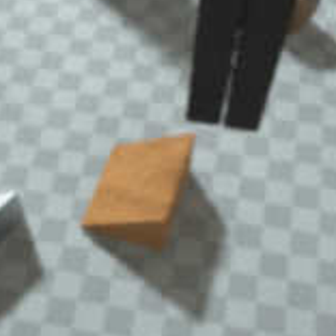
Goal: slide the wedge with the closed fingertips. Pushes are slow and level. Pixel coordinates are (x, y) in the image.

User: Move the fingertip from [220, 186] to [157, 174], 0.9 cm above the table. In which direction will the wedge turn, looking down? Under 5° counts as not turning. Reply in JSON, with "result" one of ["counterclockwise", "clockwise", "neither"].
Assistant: {"result": "counterclockwise"}
